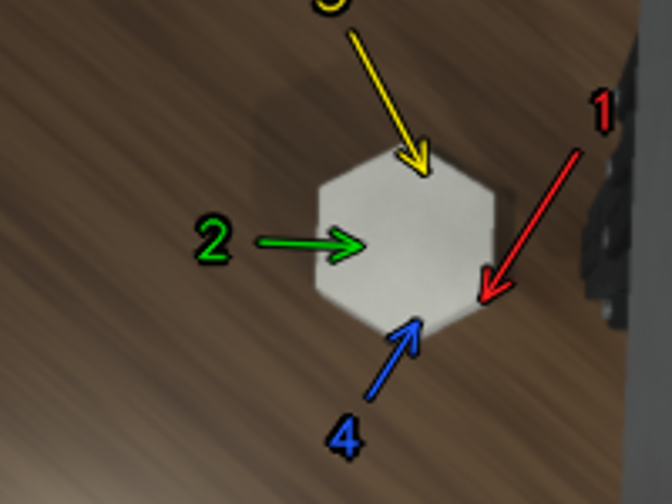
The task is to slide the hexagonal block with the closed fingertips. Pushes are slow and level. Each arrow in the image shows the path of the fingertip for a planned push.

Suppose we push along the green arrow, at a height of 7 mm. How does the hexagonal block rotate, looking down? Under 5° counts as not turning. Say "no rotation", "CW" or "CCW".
no rotation
